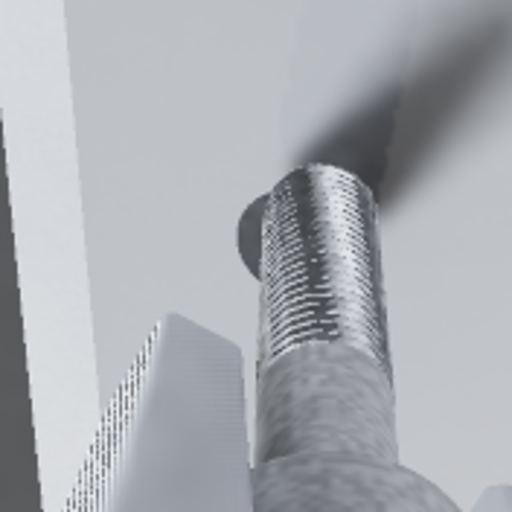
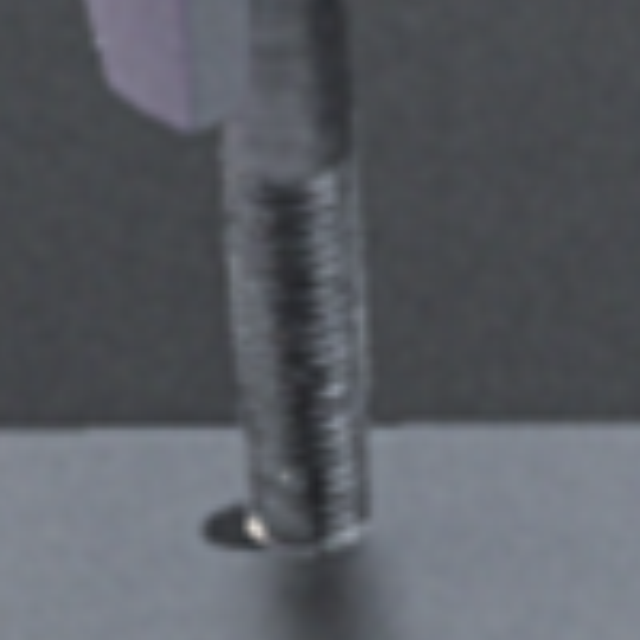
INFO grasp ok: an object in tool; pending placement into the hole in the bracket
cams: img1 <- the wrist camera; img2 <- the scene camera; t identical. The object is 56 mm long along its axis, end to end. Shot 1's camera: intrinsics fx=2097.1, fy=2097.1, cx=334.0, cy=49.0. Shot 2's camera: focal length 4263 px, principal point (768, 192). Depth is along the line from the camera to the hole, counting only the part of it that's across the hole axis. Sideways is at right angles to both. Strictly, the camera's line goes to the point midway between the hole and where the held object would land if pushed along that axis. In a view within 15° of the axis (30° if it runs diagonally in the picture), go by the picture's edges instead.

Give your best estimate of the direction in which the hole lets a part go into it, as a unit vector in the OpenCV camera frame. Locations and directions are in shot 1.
[0.27, -0.40, 0.87]
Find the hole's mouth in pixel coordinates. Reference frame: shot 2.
(269, 522)
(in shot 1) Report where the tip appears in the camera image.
(320, 214)
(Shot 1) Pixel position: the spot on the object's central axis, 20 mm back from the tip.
(323, 338)
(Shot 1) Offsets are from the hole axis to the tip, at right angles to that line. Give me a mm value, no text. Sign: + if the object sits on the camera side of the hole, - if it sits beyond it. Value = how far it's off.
4.1
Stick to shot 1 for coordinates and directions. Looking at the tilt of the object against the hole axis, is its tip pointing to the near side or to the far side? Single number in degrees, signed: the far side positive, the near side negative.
14
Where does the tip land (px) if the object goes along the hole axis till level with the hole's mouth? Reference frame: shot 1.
(325, 206)
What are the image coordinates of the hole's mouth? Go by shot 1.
(296, 245)
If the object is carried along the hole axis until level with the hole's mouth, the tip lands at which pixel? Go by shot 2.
(313, 536)
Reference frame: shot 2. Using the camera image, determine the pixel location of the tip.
(311, 517)
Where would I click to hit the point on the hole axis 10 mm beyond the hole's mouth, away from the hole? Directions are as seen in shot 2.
(252, 375)
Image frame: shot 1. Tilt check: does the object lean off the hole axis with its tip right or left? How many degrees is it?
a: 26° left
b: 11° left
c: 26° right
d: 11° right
b
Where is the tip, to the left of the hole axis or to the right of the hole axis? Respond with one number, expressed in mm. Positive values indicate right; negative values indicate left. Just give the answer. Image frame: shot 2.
2.6
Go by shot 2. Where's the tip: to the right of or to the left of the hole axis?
Right
